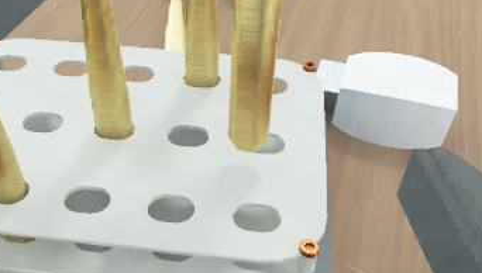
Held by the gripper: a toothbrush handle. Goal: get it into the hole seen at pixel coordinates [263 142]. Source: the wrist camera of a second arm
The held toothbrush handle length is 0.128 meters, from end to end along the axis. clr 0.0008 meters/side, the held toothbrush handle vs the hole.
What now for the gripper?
Tilt the toothbrush handle's back end 12° nearer to the camera, pivoting on its leading end. Roll it 15° anticlockwise, as seen from its back end. Move the toothbrush handle 5 mm to the right and 11 mm further from the camera. Then push it straight in.

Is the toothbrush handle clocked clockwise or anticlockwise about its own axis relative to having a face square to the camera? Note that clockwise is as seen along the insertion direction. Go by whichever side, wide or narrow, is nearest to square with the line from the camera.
Clockwise
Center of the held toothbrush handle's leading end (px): (247, 147)
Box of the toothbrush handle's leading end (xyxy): [235, 142, 259, 152]
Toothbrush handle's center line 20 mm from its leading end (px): (251, 88)
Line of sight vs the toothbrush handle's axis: 60°
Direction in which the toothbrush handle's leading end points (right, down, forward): [-0.02, 0.82, 0.57]
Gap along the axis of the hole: 7 mm
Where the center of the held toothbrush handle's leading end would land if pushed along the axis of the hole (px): (245, 164)
